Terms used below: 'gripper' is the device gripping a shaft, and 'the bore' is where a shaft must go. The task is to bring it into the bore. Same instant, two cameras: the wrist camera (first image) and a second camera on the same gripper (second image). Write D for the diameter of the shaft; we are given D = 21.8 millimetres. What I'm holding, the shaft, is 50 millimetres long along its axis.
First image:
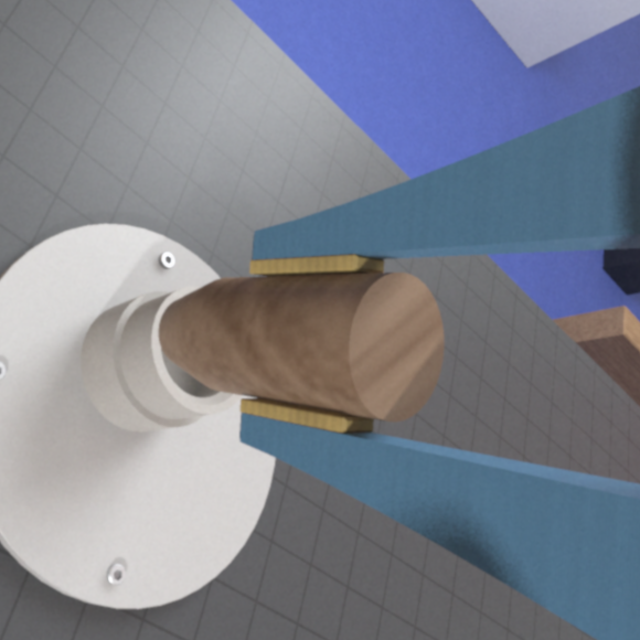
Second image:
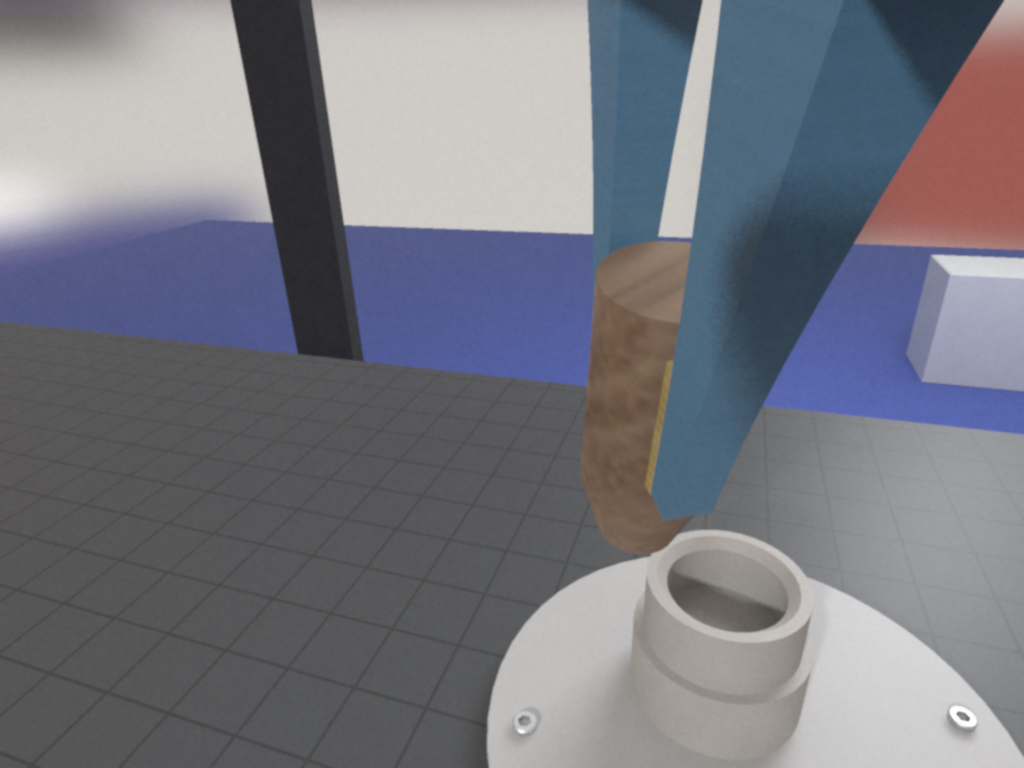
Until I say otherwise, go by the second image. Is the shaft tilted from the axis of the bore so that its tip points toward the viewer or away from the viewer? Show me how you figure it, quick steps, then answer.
If it were straight, the shaft would be seen about 53° from end-on
It's seen about 40° from end-on
Its back end leans 53 - 40 = 13° toward the viewer, so its tip points away from the viewer
So: Away
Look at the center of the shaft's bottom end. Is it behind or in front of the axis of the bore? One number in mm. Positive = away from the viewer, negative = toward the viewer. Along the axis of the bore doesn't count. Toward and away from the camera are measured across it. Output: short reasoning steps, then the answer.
The second image: tip at [636, 522], bore at [727, 579]
The first image: tip at [186, 331], bore at [204, 349]
Let g be the gap along the axis, d the offset away from the second image's camera, and s the offset to the right in the second image
s ≈ -17.5 mm
In the second image it looks 6.4 mm out along the axis: 0.76 g + 0.65 d + 0.05 s = 6.4
In the first image it looks -4.4 mm across the axis (down is positive): -0.76 d + 0.65 s = -4.4
Solving: g = 17.4 mm, d = -9.2 mm
So: -9.2
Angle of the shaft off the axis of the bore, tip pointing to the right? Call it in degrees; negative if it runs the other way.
-5
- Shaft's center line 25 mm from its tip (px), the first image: [273, 338]
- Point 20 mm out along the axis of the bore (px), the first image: [263, 333]
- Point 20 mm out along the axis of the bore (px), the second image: [739, 496]
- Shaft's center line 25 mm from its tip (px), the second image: [654, 420]
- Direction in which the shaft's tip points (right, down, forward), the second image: [0.01, 0.78, 0.63]
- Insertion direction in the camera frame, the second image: [0.03, 0.90, 0.43]
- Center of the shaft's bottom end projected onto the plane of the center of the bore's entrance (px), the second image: [632, 595]
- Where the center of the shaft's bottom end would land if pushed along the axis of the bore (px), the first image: [137, 346]
